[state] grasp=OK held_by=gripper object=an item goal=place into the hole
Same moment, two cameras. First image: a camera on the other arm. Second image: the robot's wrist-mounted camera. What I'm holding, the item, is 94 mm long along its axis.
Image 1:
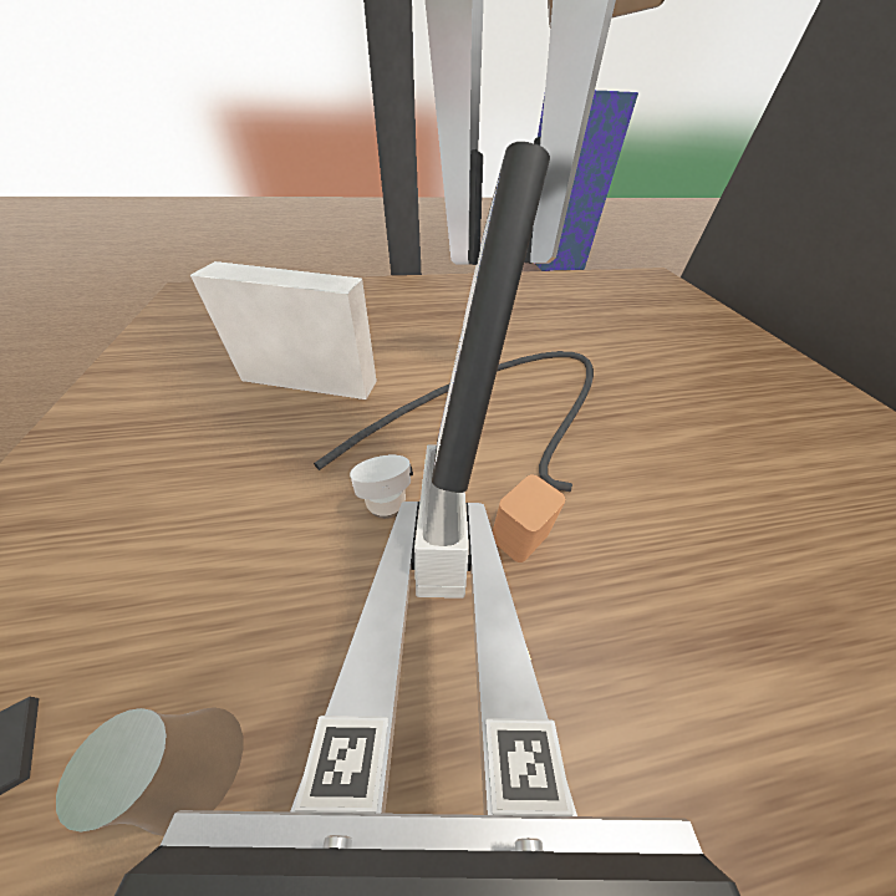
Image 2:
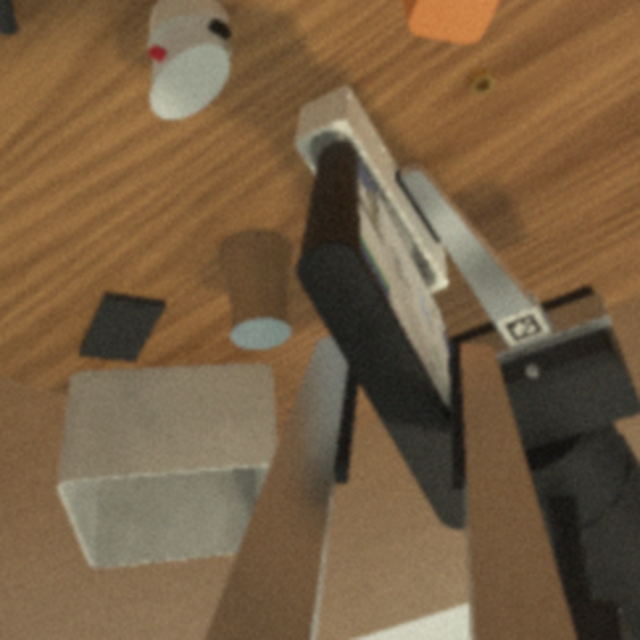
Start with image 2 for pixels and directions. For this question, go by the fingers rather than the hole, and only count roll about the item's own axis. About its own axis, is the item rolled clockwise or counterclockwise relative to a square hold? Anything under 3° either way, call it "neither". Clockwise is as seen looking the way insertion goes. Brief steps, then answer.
Across its leading end, its midline runs from (366, 246) to (397, 230)
Square in the fingers, that would run from (364, 238) to (399, 238)
So it's rolled about 29° counterclockwise
=> Counterclockwise

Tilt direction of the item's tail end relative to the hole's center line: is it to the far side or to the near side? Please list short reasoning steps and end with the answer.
Leading end at (381, 238)
50 mm back along its center line: (389, 303)
If it were straight, that would be at (379, 355)
The difference has a component of 45.7 px to the near side
At about 2.94 px/mm, that's 45.7 / 2.94 = 15.5 mm
Its tail end leans asin(15.5 / 50) = 18° that way, so its leading end points to the far side
=> Near side

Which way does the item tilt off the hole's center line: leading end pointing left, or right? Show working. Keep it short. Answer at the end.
Leading end at (381, 238)
50 mm back along its center line: (389, 303)
If it were straight, that would be at (379, 355)
The difference has a component of 8.6 px right
At about 4.0 px/mm, that's 8.6 / 4.0 = 2.2 mm
Its tail end leans asin(2.2 / 50) = 3° that way, so its leading end points left
=> Left

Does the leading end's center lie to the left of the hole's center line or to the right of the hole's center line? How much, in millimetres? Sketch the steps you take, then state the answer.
Leading end at (381, 238), hole at (376, 219)
Gap along the axis ≈ 11.2 mm
Pushed straight in, it lands at (381, 217)
Its miss has a component of 5.7 px right
Scale that way ≈ 3.09 px/mm
Offset = 5.7 / 3.09 = 1.8 mm
=> Right, 1.8 mm

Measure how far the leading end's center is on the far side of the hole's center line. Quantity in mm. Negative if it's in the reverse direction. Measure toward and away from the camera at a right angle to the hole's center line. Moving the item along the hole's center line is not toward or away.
-0.8

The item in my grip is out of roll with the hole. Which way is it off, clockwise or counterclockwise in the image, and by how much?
Clockwise, by 2°.

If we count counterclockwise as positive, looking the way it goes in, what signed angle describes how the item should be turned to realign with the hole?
2°
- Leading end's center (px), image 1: (448, 462)
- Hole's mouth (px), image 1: (443, 485)
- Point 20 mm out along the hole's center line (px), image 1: (444, 442)
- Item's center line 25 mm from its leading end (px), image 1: (462, 401)
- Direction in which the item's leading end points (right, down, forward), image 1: [-0.22, 0.95, 0.22]
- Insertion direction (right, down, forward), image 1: [-0.03, 0.88, 0.47]
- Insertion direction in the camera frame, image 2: [0.00, -0.59, 0.81]
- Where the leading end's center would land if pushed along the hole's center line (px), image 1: (448, 485)
